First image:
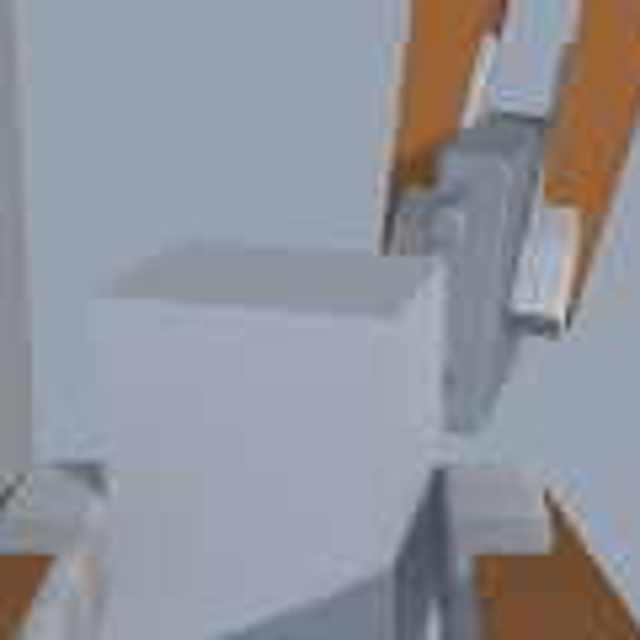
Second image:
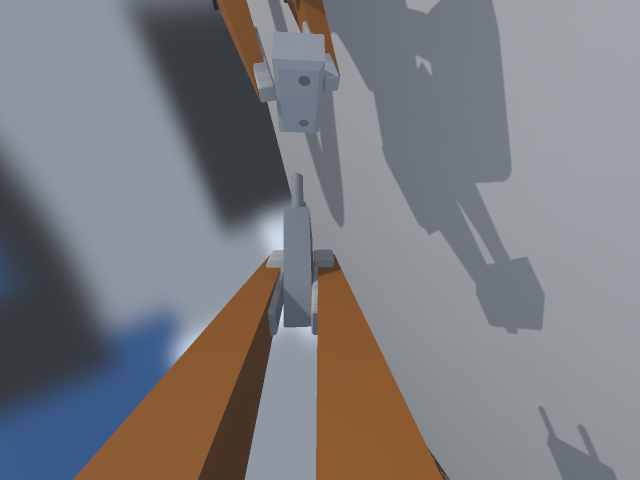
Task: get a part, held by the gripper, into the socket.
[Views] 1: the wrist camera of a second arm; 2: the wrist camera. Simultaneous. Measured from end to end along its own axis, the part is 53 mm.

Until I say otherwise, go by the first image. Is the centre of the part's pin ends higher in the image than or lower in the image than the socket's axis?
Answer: lower

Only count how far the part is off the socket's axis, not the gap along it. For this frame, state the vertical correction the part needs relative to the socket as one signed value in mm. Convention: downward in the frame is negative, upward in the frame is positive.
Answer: +2.0 mm

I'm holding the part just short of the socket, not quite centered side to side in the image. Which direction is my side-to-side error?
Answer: Rightward.

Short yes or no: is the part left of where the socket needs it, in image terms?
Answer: No

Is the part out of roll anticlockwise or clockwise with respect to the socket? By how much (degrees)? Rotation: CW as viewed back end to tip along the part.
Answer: anticlockwise, 4.3°

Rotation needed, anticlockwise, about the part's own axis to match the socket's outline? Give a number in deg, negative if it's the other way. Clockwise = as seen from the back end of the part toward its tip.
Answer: -4.3

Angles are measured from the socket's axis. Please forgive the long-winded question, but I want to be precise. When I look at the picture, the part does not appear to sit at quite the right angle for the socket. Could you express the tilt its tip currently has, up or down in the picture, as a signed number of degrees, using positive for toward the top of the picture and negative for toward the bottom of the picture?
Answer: +1.7°

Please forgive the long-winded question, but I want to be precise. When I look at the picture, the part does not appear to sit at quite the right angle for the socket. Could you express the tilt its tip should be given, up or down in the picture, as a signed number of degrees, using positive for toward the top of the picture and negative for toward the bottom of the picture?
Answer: -1.7°
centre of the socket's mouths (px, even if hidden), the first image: (294, 468)
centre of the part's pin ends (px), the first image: (434, 333)
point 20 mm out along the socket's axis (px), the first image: (359, 385)
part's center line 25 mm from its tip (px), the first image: (473, 278)
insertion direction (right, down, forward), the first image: [-0.26, 0.36, -0.90]
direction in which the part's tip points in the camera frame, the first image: [-0.24, 0.34, -0.91]
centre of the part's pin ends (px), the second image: (299, 190)
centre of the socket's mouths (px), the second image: (304, 104)
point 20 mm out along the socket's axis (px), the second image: (304, 140)
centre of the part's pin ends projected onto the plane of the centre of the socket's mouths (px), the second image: (299, 107)
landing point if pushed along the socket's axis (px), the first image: (320, 493)

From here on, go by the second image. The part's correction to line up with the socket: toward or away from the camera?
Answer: Toward
